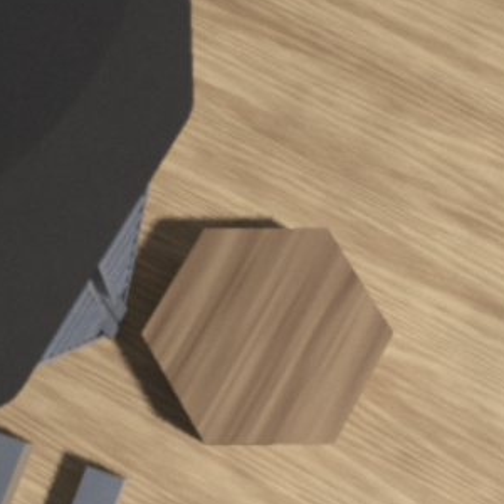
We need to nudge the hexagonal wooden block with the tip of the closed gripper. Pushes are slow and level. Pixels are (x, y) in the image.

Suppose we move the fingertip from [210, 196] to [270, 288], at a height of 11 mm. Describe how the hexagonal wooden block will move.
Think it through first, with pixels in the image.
In the image, it goes mostly down.
The center of mass is at [264, 339].
The push's line passes right of the center of mass.
Pushing down, right of the center of mass, turns it clockwise.
Answer: It slides, and turns clockwise by about 15° (seen from above).
